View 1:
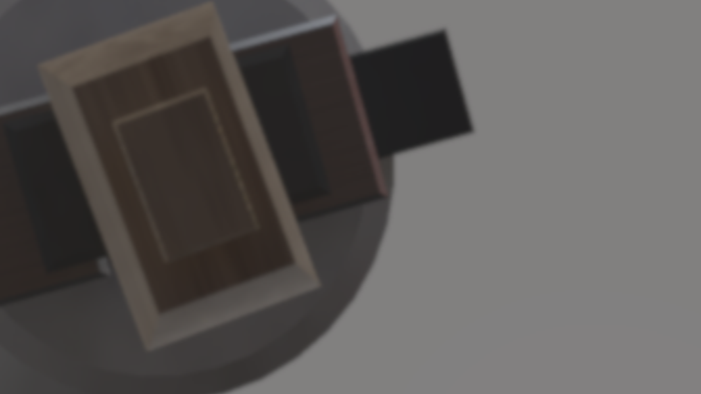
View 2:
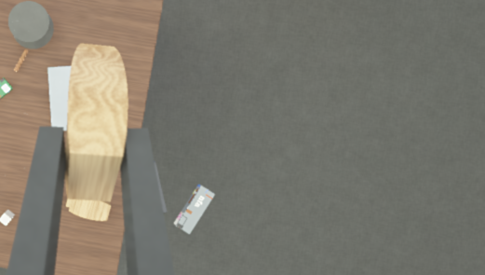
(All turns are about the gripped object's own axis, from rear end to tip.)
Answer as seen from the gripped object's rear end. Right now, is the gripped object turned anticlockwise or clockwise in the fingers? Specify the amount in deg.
5° clockwise
